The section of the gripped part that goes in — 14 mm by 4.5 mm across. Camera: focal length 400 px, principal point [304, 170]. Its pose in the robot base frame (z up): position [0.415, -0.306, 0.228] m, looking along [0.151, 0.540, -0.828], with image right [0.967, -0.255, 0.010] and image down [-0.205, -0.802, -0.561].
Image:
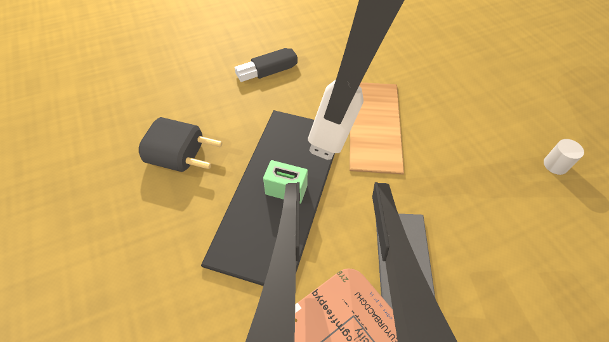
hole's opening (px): [285, 173]
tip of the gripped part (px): [320, 154]
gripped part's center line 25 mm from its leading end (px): [333, 123]
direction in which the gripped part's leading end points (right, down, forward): [-0.24, 0.64, 0.73]
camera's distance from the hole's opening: 24.6 cm
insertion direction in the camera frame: [-0.01, 0.56, 0.83]
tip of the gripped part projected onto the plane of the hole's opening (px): [319, 170]
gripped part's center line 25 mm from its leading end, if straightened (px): [322, 126]
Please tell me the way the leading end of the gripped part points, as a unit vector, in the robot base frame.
[-0.26, -0.05, -0.97]
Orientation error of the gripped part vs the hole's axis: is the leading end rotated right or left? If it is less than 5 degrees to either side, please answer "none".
left
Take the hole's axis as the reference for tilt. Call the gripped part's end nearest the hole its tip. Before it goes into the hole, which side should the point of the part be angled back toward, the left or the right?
It should be angled back toward the right.
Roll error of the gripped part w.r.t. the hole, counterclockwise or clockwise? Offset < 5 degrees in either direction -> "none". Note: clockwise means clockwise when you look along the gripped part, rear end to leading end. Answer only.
none
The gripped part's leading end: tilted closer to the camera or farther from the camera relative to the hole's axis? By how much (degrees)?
closer, 7 degrees
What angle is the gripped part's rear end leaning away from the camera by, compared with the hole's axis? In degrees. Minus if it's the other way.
7
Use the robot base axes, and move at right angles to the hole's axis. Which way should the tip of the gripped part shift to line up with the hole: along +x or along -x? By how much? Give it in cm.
-x, 2.07 cm
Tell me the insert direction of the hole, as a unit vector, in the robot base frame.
[0.00, 0.00, -1.00]
